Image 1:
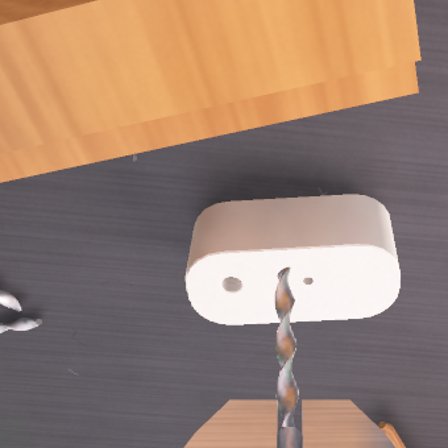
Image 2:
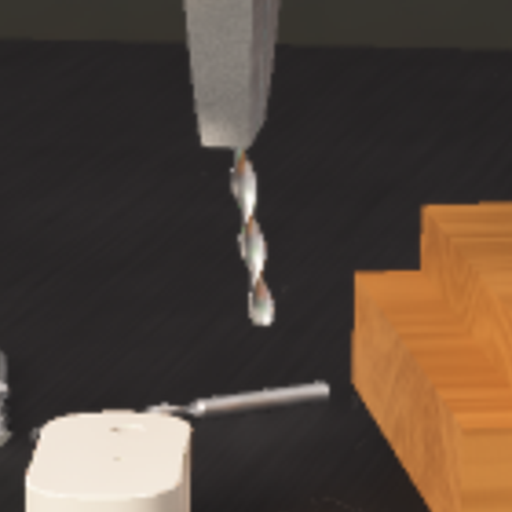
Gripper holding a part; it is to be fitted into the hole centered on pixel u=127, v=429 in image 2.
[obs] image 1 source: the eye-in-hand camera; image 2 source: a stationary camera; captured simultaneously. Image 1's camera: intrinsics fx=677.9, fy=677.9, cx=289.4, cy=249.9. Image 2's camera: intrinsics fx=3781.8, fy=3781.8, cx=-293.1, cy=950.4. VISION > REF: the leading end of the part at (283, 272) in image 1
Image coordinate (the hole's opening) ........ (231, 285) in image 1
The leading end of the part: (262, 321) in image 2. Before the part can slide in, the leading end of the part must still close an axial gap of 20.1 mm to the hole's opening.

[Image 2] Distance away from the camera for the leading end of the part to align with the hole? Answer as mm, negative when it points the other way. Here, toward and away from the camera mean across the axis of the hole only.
14.7
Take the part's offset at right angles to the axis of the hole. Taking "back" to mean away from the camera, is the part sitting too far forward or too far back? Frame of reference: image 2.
too far forward
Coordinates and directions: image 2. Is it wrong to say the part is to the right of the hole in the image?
No
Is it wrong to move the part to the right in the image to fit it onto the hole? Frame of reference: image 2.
Yes
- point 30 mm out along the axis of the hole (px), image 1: (221, 390)
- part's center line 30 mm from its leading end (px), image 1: (288, 421)
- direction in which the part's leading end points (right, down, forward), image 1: [-0.03, -0.75, 0.66]
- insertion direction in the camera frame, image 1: [0.00, -0.64, 0.77]
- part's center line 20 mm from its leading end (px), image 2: (244, 189)
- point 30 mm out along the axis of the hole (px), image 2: (128, 236)
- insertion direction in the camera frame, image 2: [0.04, 0.92, 0.38]
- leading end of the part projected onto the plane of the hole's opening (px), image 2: (260, 453)
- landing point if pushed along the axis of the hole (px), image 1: (284, 207)
